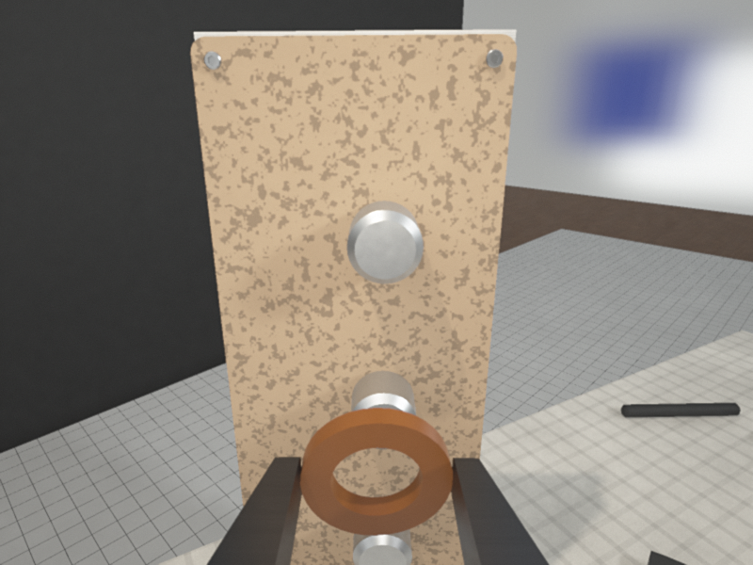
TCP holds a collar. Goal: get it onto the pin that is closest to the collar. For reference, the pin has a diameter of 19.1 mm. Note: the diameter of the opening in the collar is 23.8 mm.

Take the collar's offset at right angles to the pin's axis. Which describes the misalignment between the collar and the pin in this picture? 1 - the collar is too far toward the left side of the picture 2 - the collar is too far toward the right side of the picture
1
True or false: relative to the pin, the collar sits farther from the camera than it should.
True
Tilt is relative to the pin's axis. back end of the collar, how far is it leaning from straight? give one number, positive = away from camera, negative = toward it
+5°
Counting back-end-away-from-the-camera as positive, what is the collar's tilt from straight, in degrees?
5 degrees
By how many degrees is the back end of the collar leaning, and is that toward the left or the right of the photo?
2°, toward the right.
